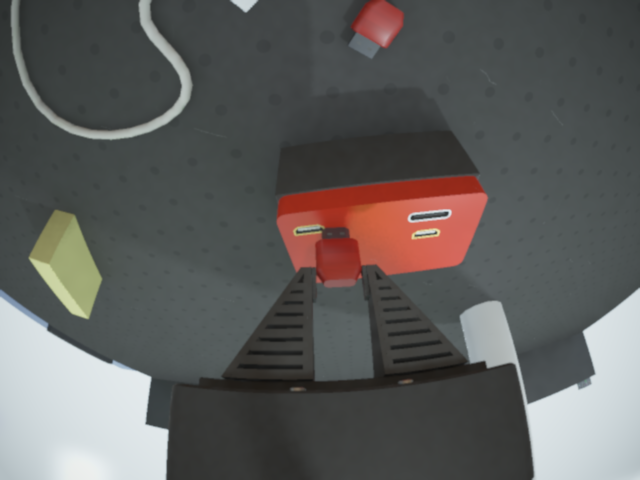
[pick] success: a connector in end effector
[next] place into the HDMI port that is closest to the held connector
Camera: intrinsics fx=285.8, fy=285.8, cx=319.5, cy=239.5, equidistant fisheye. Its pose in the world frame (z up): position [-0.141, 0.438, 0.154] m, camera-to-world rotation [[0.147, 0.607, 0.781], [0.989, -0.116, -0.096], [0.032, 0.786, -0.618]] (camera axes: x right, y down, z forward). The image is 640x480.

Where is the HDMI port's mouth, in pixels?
[308, 229]
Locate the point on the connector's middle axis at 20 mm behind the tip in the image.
[338, 263]
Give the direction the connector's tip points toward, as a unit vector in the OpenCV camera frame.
[-0.04, -0.81, 0.58]
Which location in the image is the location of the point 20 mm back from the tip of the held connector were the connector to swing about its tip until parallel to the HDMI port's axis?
[337, 262]
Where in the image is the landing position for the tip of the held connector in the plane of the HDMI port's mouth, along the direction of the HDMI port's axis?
[334, 227]
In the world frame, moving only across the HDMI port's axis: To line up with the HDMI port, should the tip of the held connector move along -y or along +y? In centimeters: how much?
1.33 cm -y
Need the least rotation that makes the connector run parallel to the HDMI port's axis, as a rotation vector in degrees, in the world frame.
[0, -3, 0]
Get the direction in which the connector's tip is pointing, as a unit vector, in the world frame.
[-0.05, 0.00, -1.00]
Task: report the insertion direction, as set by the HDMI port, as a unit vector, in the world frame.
[0.00, 0.00, -1.00]
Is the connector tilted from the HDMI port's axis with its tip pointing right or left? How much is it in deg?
0 degrees
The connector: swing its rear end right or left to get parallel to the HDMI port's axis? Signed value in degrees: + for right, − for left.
0
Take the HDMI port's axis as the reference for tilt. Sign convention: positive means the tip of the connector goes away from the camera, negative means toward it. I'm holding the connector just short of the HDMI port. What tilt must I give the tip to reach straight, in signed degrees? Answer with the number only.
3
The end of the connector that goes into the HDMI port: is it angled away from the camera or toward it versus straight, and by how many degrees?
Toward the camera, 3°
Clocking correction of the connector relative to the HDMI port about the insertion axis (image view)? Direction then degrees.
CCW 8 deg
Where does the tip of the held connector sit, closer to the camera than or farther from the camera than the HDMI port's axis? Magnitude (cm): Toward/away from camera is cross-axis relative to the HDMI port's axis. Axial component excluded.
0.11 cm closer
